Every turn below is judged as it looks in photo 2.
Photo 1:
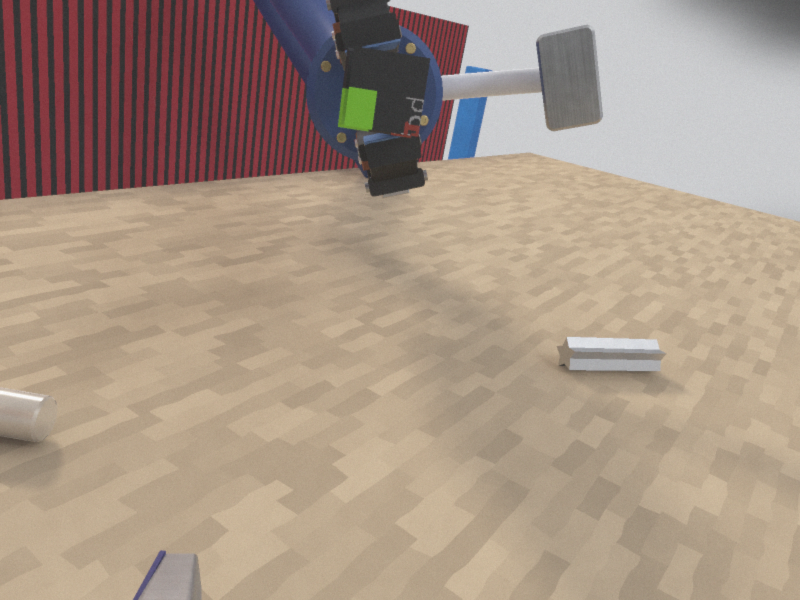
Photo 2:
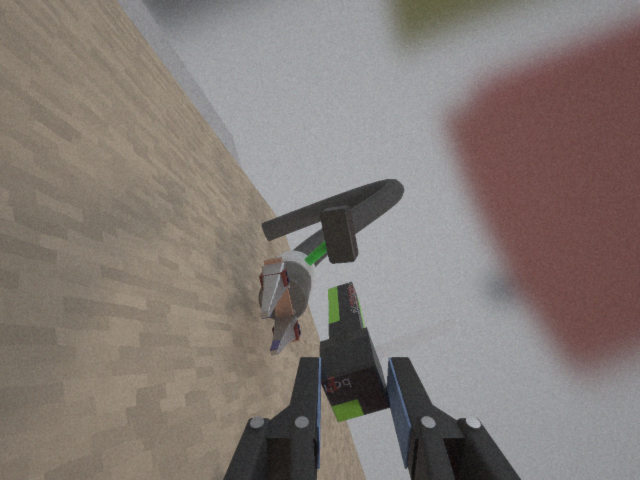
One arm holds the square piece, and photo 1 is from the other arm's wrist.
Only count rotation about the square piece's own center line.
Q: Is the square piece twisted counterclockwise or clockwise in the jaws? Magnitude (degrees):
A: counterclockwise, 20 deg
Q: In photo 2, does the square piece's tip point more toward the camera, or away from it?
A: away
